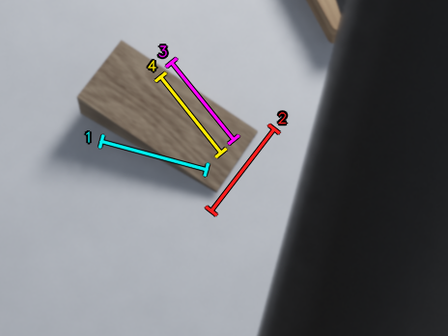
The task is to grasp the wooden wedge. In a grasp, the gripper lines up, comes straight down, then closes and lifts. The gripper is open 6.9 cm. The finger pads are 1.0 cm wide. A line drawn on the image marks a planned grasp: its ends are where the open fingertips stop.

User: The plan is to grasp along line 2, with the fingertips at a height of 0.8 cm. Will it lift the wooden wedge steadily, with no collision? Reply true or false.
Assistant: false
